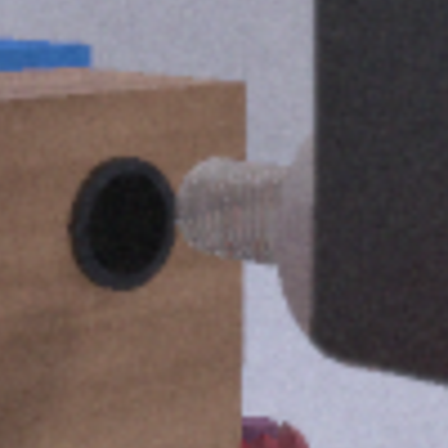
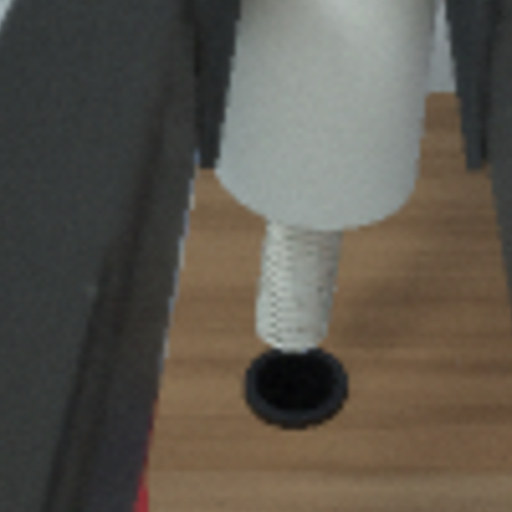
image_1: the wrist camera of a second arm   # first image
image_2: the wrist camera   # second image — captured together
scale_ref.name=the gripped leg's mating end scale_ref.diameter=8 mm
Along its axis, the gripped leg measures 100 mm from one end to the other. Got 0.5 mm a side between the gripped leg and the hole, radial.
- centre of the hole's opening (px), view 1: (128, 224)
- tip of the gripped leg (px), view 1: (212, 206)
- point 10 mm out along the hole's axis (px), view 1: (207, 239)
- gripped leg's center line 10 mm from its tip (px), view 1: (288, 217)
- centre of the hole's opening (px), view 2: (295, 381)
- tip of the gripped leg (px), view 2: (291, 324)
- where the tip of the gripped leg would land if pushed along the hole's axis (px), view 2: (292, 399)
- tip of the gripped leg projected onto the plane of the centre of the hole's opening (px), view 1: (131, 193)

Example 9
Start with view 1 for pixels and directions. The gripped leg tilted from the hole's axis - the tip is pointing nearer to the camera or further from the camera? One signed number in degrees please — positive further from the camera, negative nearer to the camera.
7

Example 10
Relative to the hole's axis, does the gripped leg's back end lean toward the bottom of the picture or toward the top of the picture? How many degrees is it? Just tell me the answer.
1° up

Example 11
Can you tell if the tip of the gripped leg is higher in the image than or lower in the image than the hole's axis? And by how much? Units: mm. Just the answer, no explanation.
2.7 mm higher

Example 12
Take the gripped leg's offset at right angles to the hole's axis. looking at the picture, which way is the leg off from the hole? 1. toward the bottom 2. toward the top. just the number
2

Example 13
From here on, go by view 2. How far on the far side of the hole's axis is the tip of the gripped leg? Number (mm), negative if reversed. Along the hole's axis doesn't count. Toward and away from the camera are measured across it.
-2.7
